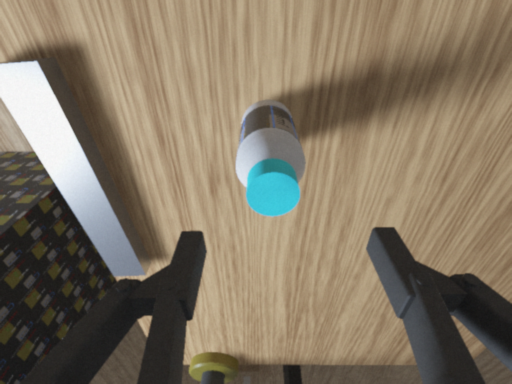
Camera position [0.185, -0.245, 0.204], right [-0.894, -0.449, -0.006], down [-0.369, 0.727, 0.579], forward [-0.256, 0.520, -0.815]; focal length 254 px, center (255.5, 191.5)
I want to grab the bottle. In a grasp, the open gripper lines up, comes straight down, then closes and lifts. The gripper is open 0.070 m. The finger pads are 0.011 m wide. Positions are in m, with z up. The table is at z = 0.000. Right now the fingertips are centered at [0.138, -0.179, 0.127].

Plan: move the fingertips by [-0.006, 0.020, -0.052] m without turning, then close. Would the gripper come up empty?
Yes

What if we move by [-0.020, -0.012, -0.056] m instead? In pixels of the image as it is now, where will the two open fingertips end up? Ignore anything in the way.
[259, 171] and [375, 168]

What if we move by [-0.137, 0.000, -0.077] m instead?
[379, 225] and [466, 224]

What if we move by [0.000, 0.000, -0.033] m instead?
[215, 196] and [346, 193]

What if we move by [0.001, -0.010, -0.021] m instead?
[217, 195] and [364, 192]
